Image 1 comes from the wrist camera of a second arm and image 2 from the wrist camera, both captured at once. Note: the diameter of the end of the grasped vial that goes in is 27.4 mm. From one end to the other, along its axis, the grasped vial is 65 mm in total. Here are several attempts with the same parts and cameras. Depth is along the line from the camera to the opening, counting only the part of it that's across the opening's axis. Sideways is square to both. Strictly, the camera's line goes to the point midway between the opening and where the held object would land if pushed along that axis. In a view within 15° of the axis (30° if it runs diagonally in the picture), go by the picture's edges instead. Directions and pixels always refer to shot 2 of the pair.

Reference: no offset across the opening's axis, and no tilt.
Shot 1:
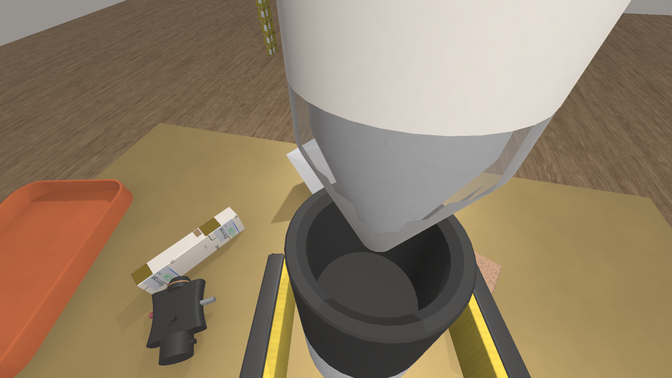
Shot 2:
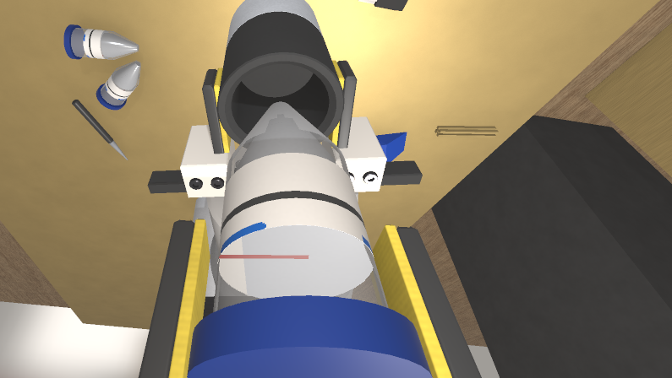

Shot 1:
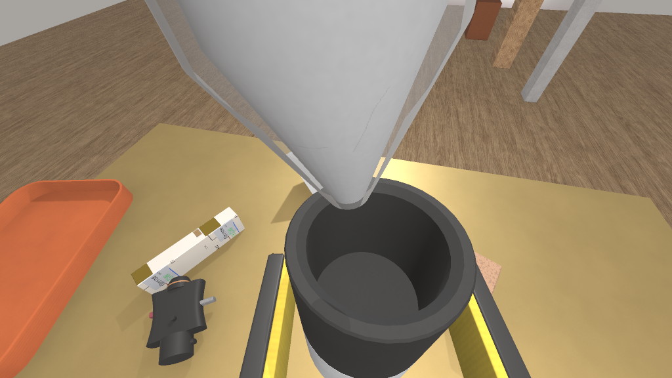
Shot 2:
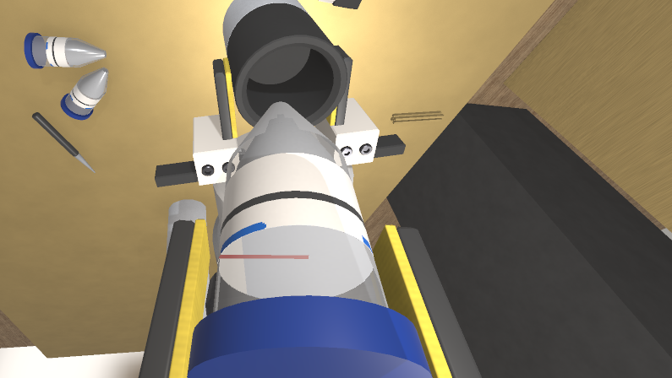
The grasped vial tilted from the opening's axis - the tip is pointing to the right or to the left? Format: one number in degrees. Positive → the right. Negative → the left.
+8
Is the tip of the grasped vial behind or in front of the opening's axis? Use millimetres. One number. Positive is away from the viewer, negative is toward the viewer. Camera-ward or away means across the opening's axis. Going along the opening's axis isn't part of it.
-2.8
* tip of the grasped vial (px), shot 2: [280, 111]
